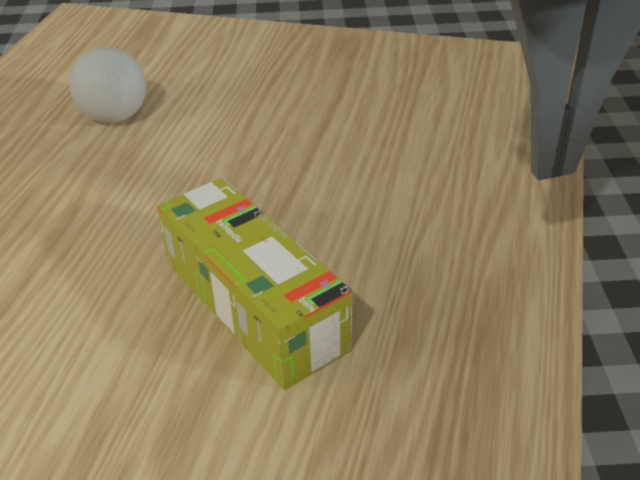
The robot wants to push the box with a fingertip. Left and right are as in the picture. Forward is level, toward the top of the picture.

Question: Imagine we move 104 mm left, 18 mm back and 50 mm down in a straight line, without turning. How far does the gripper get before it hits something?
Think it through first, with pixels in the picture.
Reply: Path of the gripper's tip: (552, 174) to (304, 296)
Height above the table: 56 mm to 6 mm
After 102 mm, a finger hits the box at (307, 251).
Answer: About 102 mm
